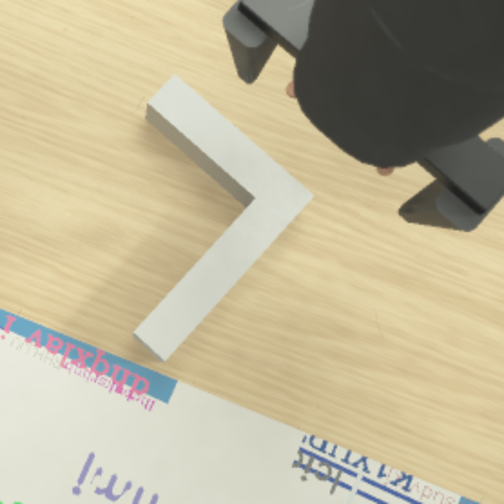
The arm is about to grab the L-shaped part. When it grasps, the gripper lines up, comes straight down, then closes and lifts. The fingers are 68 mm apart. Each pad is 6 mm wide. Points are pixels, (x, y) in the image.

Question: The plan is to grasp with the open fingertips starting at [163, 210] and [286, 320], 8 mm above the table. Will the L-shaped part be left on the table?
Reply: No
